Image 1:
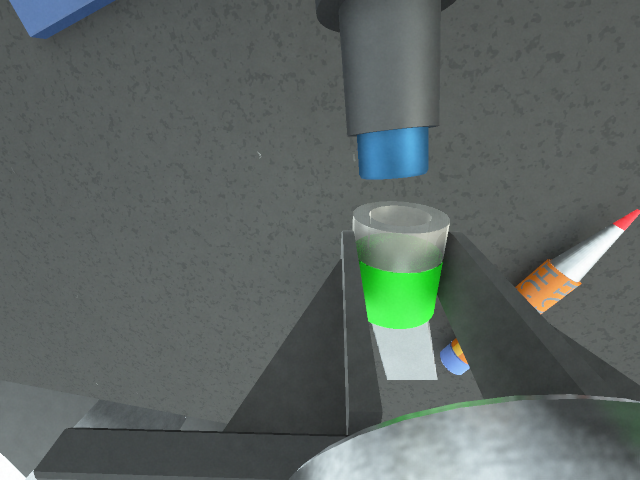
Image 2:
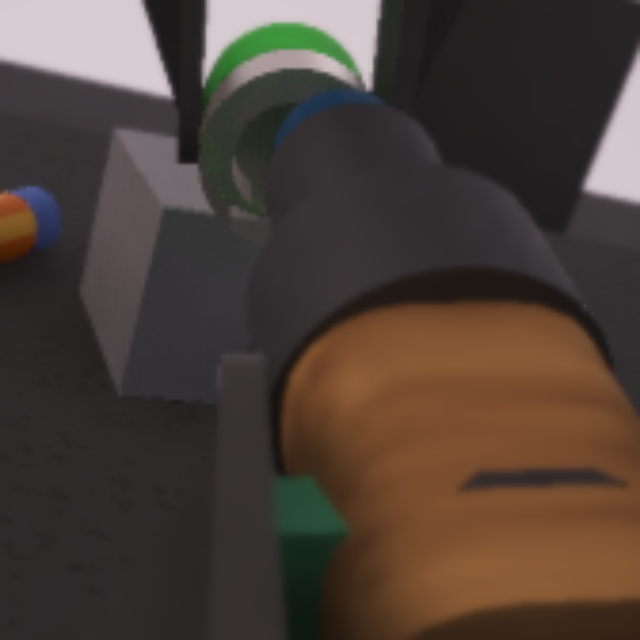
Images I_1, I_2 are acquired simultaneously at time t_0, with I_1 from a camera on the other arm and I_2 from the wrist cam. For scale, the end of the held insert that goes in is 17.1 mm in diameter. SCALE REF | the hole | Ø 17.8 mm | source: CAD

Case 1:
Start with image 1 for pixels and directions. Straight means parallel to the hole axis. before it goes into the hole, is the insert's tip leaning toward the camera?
yes

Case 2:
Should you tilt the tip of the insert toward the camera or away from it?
away

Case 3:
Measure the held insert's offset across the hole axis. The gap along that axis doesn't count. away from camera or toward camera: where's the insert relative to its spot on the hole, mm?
toward camera, 7.6 mm

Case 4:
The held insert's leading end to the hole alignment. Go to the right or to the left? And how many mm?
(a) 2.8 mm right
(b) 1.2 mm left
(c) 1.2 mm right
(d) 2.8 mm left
a

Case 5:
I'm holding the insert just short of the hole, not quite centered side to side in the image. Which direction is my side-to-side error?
Leftward.

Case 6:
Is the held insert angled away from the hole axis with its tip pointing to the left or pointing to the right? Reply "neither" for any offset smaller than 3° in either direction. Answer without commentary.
Right

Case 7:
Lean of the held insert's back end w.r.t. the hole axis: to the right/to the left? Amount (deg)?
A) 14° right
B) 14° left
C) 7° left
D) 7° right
C

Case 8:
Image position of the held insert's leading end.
[392, 175]

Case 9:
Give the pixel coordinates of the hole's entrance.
[399, 215]

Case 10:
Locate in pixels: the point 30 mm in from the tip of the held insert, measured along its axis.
[388, 41]

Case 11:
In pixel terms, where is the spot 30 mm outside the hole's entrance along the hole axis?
[411, 103]

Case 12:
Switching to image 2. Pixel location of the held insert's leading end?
[336, 147]

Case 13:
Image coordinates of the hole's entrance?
[292, 162]

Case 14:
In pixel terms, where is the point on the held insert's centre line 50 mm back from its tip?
[421, 372]

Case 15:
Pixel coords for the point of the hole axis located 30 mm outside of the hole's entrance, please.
[305, 240]

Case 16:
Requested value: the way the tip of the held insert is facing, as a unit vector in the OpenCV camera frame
[-0.03, -0.60, 0.80]

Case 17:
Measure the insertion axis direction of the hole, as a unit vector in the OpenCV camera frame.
[0.05, -0.48, 0.88]

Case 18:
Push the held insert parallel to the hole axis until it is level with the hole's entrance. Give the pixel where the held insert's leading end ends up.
[328, 118]

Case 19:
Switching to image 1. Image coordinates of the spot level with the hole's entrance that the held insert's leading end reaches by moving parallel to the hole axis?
[388, 223]

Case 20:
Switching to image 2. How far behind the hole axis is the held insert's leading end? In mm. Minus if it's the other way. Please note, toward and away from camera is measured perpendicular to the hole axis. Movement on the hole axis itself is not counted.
-5.0
